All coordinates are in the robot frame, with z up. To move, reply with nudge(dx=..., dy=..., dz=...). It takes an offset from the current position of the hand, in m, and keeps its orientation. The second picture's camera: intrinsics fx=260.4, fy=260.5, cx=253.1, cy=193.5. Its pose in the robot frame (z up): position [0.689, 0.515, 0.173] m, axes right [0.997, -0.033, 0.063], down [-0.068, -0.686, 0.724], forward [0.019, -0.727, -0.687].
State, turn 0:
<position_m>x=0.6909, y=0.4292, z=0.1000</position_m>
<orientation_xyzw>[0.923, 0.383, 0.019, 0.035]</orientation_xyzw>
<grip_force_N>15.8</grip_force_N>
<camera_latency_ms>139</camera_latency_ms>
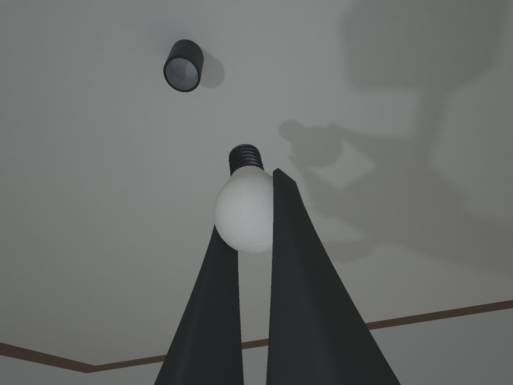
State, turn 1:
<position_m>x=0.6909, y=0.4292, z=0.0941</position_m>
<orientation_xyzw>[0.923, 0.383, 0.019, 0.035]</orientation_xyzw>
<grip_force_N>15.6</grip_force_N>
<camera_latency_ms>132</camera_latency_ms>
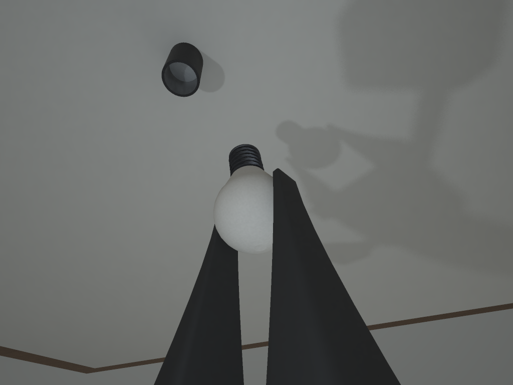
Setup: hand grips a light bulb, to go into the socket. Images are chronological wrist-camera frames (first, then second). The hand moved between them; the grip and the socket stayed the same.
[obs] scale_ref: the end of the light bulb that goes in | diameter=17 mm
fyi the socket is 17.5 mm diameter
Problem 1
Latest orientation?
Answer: [0.923, 0.383, 0.019, 0.035]
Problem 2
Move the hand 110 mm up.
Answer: nudge(dx=0.0000, dy=0.0000, dz=0.1100)
